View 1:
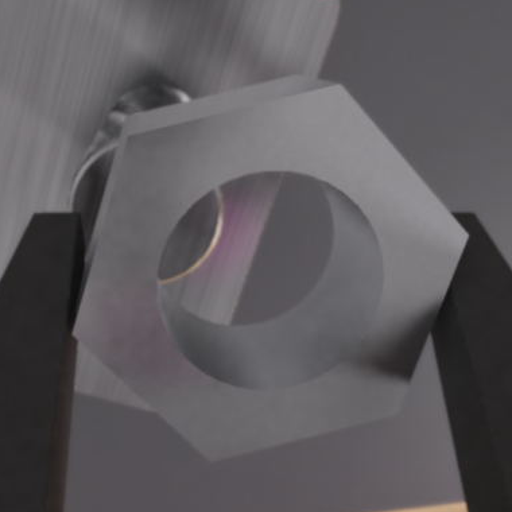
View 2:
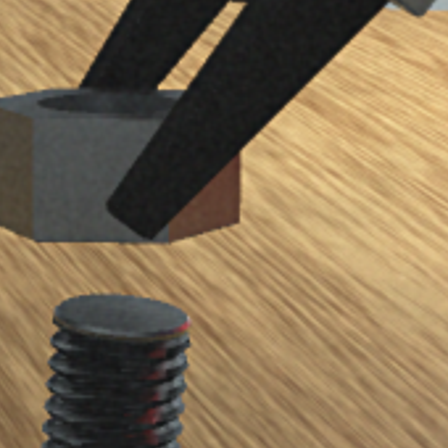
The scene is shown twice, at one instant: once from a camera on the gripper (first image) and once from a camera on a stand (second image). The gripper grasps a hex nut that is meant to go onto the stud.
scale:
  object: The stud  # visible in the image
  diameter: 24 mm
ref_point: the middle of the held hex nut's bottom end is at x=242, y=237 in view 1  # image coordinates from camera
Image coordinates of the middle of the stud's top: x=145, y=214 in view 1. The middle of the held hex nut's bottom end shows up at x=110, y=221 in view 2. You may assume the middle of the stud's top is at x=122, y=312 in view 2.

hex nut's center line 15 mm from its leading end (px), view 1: x=262, y=270
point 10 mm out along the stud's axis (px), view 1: x=142, y=235
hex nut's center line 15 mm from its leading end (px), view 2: x=110, y=134
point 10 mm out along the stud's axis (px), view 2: x=128, y=254
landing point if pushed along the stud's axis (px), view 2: x=104, y=289
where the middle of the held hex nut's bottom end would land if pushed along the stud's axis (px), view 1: x=236, y=212

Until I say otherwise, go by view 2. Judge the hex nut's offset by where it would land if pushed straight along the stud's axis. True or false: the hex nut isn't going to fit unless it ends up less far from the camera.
True

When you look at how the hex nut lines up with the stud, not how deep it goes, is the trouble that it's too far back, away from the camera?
Yes

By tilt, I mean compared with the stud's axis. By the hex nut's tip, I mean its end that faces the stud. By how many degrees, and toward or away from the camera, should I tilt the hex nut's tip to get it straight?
4 degrees, away from the camera.

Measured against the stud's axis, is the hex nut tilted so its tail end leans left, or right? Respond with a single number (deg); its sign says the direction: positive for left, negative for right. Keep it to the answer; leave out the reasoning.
5

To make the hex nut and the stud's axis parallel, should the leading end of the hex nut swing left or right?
left

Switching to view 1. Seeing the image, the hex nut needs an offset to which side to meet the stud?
The left

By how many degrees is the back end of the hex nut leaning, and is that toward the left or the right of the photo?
5°, toward the right.

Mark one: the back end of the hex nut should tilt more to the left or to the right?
left
